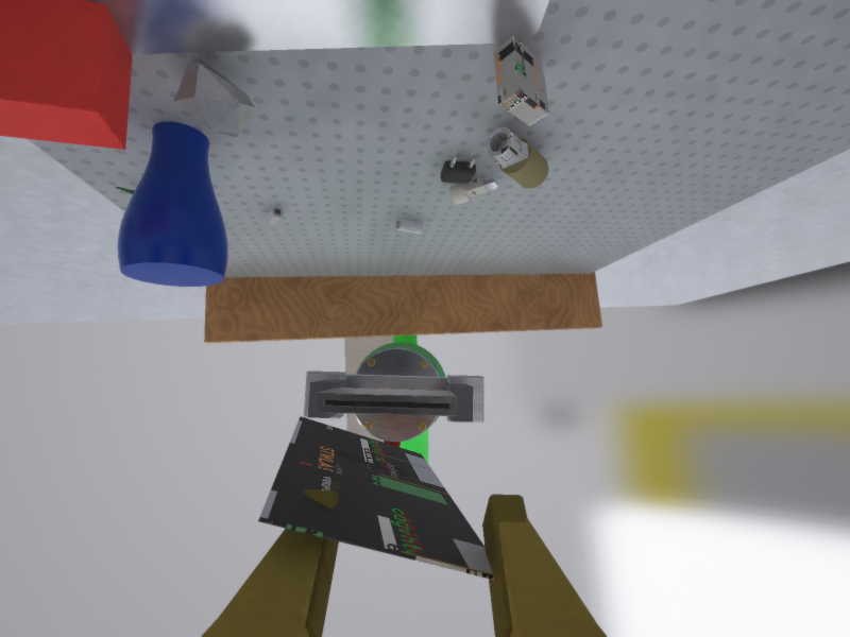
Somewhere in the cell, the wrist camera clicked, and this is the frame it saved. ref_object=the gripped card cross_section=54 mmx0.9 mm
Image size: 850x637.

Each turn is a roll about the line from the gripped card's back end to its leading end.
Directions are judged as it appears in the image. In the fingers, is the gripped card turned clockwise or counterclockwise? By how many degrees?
18.8° clockwise
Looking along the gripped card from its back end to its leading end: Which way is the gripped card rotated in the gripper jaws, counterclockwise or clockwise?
Clockwise
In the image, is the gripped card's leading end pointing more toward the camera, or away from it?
Away
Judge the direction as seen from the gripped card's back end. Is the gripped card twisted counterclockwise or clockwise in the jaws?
Clockwise
